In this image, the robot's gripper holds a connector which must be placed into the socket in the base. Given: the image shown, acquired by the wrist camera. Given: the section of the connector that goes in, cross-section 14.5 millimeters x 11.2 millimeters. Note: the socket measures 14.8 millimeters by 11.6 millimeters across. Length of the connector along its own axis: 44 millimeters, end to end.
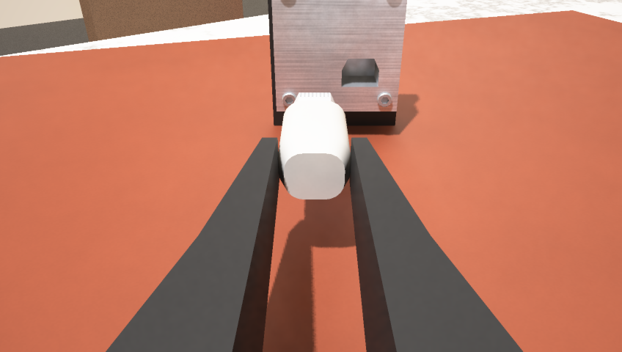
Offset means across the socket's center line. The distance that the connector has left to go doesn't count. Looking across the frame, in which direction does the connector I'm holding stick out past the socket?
To the left.
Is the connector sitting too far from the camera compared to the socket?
No
